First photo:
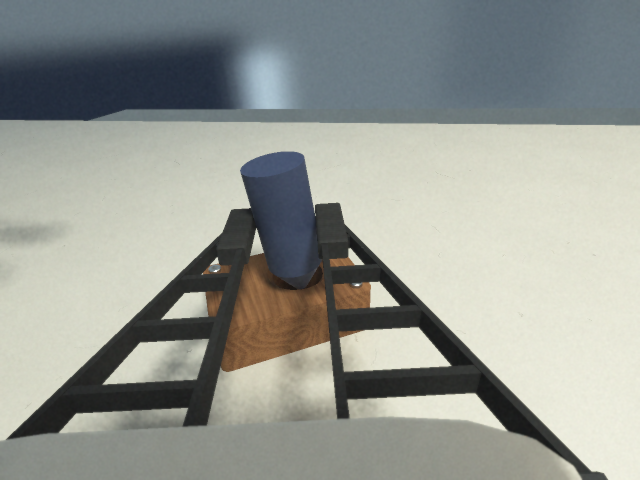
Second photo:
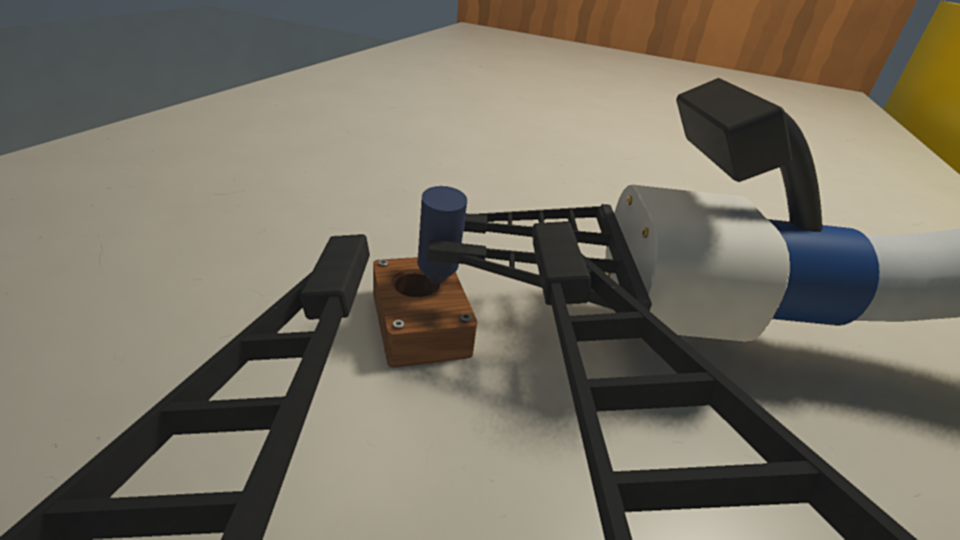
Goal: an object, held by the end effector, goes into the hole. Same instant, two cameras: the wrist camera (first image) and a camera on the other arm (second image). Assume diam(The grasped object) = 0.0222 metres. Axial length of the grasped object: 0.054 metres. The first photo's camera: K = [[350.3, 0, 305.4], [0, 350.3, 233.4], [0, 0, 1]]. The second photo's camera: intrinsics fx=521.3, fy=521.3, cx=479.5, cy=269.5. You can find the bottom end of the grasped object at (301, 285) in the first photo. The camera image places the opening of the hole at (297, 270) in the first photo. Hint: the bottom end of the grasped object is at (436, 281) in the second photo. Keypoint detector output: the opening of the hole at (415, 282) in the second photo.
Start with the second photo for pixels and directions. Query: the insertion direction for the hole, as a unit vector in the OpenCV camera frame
[-0.11, 0.83, 0.55]
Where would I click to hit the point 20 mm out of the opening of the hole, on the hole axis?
(417, 251)
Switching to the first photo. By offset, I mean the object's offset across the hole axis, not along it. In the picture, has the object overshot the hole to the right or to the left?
It has overshot to the right.
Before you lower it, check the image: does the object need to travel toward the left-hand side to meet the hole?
Yes
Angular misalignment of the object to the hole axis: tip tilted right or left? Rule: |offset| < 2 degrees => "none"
Right
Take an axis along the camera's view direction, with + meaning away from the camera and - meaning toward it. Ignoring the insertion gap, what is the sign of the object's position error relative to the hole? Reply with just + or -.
-
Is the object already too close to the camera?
Yes
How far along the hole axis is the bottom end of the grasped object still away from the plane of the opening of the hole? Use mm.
0.4 mm
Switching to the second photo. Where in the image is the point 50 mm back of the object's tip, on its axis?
(444, 204)
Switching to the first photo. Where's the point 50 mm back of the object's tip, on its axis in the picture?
(274, 174)
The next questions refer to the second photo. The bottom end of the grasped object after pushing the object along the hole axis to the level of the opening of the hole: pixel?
(436, 282)
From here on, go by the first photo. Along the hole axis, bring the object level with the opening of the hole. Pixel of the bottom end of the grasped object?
(301, 285)
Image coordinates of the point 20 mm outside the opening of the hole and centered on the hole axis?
(293, 231)
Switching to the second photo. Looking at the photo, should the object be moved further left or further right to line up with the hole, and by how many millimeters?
Further left, 11.1 mm
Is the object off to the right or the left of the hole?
It's off to the right.
